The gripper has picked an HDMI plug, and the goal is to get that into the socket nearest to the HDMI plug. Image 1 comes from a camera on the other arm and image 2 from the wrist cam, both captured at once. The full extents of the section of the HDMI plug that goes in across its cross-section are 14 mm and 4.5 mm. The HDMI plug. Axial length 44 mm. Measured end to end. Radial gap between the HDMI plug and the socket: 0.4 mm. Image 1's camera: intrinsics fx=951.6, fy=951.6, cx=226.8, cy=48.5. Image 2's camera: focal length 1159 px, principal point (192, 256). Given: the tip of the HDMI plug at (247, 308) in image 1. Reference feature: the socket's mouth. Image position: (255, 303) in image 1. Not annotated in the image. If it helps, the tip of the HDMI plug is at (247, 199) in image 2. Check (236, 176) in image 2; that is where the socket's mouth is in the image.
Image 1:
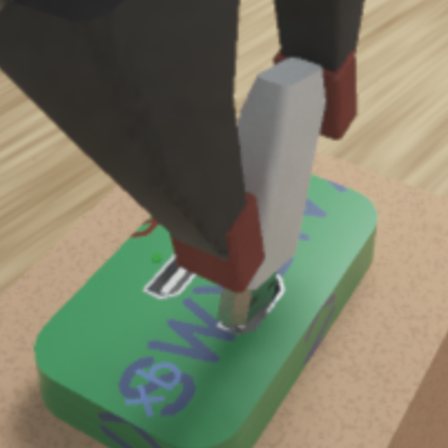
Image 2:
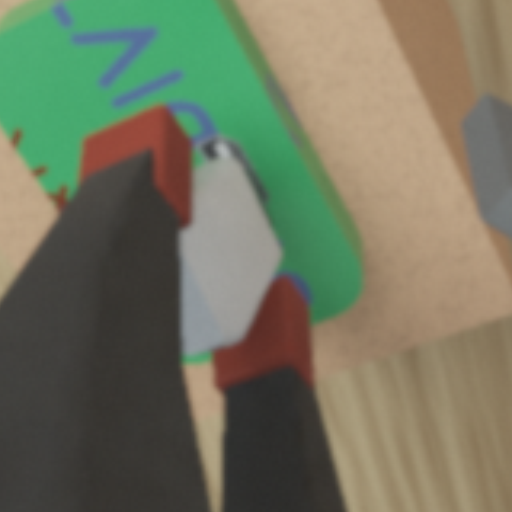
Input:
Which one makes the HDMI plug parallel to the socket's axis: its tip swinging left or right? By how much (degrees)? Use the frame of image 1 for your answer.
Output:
Right, 8 degrees
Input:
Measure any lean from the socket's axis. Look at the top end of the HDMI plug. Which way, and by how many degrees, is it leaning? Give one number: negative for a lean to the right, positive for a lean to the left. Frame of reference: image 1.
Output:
-8°
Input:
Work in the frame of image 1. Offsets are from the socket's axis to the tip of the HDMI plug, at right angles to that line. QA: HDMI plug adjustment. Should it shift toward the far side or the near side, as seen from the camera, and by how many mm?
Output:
Far side, 3.0 mm
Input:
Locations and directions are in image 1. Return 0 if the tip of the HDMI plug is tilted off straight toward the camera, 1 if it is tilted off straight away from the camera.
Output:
0
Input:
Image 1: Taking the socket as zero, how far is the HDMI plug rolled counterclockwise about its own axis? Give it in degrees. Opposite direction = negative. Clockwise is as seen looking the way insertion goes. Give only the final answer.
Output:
0
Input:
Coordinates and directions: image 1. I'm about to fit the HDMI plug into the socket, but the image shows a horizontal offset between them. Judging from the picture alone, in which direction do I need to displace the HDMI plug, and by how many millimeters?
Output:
Right, 1.3 mm.
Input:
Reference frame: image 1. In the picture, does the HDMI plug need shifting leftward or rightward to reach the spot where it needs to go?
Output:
It needs shifting rightward.
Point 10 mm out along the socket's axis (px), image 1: (255, 262)
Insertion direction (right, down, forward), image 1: [0.01, 0.84, 0.54]
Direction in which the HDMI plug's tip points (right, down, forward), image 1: [-0.15, 0.94, 0.32]
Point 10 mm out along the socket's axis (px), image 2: (232, 210)
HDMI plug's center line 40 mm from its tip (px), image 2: (188, 289)
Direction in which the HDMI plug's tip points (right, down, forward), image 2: [0.23, -0.32, 0.92]
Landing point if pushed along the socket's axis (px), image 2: (248, 192)
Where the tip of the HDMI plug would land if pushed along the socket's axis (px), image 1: (247, 316)
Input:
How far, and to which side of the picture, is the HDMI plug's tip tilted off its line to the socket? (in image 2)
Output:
9° to the right
